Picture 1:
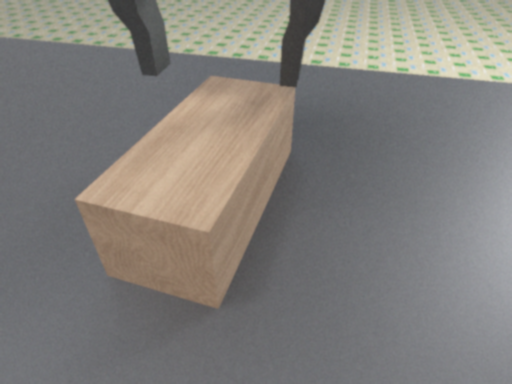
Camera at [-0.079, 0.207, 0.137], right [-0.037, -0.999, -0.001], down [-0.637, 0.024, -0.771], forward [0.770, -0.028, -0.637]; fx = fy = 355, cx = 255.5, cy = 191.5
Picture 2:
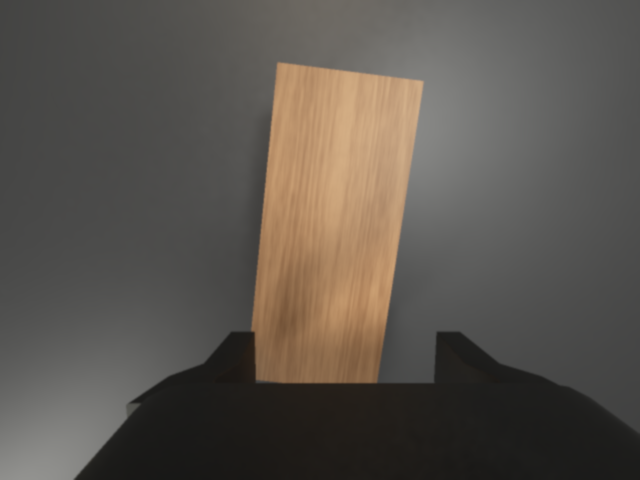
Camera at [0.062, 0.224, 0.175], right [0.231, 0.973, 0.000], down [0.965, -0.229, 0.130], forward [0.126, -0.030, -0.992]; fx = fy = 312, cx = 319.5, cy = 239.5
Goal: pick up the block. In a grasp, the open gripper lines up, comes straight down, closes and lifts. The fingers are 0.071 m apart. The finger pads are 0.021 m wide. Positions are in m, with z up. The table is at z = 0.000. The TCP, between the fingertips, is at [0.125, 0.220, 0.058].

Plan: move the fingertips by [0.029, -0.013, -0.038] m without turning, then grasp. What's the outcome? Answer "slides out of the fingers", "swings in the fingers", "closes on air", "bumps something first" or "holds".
slides out of the fingers

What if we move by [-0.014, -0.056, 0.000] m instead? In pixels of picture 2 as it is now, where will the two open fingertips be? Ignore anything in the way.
[108, 355] and [288, 355]

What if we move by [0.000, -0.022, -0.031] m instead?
[225, 335] and [368, 335]

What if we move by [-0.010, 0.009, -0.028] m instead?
[281, 303] and [428, 303]

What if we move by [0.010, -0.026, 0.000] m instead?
[199, 394] and [376, 394]

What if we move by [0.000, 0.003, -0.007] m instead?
[266, 347] and [437, 347]

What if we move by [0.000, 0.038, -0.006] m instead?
[347, 329] and [519, 329]

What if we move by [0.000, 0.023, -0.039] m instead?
[314, 309] and [452, 309]
